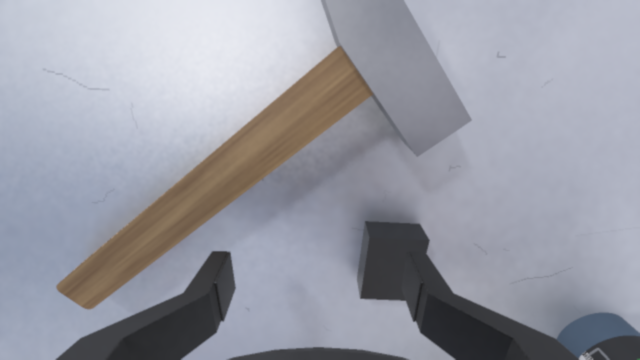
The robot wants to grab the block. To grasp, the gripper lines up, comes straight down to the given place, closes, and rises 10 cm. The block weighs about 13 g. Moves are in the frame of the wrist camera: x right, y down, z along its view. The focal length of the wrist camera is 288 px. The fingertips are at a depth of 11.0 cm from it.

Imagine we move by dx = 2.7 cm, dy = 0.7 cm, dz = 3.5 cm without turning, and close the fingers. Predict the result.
It's held firmly, and lifts cleanly.
